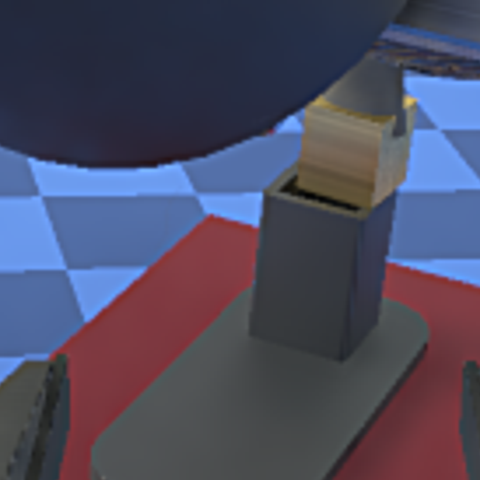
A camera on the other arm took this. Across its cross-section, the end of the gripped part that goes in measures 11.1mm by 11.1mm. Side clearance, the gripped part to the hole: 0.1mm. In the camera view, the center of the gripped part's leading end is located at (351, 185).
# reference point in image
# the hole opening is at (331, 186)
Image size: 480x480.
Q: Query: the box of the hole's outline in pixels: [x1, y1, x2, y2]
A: [276, 162, 385, 212]

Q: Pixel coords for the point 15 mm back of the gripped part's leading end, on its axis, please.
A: (364, 81)

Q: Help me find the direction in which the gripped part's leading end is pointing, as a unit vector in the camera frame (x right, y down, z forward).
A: [-0.08, 0.85, 0.52]

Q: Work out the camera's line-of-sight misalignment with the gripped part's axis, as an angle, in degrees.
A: 66°

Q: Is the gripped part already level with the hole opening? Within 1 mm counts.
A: yes

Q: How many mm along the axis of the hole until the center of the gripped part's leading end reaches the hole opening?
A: 0.2 mm

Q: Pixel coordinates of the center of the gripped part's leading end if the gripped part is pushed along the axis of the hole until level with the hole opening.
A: (351, 187)

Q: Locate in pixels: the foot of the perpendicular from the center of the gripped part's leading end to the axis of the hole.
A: (331, 185)

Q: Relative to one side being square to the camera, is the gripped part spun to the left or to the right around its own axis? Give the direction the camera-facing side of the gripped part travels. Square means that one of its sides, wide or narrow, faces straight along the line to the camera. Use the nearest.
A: left

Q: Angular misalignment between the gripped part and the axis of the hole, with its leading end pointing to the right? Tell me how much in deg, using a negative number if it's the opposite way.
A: 0

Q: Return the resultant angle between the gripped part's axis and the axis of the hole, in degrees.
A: 1°
